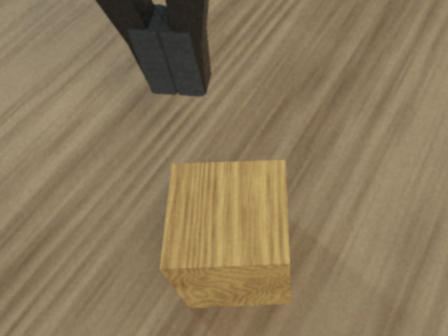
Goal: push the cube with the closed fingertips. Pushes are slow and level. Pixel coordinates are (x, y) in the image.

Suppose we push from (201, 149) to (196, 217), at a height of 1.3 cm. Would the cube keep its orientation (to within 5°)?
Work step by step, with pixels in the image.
In the image, it goes mostly down.
The center of mass is at (235, 237). Projected to the push's height, it's at (238, 248).
The push's line passes left of the center of mass.
Pushing down, left of the center of mass, turns it counterclockwise.
Answer: No.
